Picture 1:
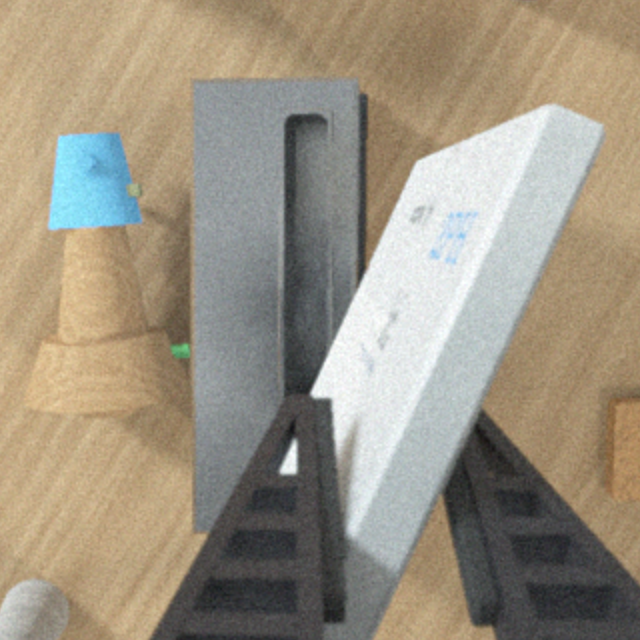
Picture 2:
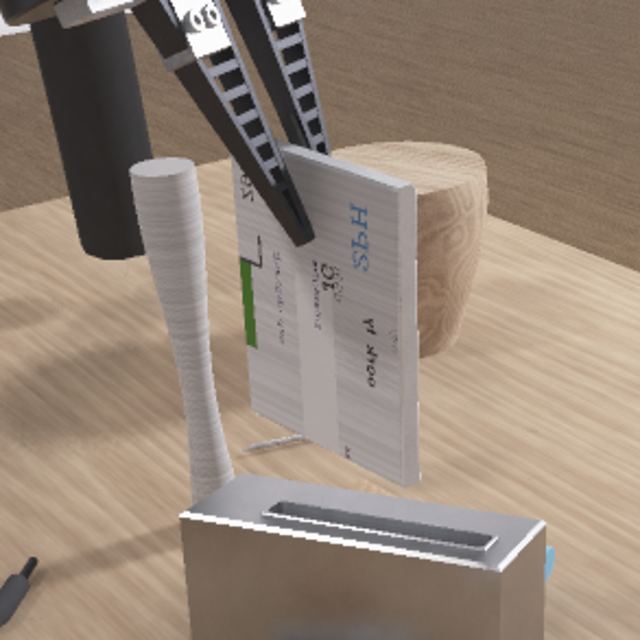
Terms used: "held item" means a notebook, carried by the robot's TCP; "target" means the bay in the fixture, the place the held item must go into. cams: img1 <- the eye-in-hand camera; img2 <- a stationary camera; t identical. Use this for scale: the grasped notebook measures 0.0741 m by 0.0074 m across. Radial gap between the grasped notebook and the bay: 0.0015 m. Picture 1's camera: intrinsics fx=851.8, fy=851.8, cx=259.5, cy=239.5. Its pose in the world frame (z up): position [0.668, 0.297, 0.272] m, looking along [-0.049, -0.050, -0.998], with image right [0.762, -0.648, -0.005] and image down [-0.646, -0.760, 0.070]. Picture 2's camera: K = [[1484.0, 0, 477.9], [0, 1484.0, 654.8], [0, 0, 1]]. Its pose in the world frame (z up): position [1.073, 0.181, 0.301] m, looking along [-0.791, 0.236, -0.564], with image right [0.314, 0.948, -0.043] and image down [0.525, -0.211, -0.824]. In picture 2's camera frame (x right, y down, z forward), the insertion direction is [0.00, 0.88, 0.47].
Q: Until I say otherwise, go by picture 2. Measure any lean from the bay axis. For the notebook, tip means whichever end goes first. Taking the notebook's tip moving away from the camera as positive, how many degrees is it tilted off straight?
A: 6°
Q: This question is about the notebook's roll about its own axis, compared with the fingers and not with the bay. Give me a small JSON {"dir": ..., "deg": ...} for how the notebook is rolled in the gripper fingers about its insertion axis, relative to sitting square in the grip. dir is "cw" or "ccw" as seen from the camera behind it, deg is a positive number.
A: {"dir": "cw", "deg": 24}
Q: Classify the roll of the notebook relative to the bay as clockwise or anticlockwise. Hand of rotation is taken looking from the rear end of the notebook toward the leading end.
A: Clockwise
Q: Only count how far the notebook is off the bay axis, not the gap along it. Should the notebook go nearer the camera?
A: No
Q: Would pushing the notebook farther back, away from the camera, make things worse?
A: No
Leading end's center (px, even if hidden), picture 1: (359, 330)
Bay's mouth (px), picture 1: (305, 274)
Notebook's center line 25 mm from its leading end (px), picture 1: (370, 349)
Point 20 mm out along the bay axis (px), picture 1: (299, 284)
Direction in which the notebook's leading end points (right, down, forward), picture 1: [0.03, -0.03, 1.00]
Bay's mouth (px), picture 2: (377, 523)
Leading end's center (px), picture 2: (332, 445)
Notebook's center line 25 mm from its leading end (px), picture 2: (328, 369)
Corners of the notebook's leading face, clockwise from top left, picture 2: (253, 411), (267, 406), (418, 482), (404, 488)
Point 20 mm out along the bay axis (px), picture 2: (375, 465)
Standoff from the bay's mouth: 30.0 mm
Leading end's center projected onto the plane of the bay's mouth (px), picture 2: (336, 534)
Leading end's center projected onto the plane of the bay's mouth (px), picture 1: (359, 308)
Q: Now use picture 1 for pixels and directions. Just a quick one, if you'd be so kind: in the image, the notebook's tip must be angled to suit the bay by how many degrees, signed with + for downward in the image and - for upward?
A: -2°
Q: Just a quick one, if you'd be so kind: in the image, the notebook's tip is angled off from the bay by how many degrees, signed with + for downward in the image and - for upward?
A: +2°
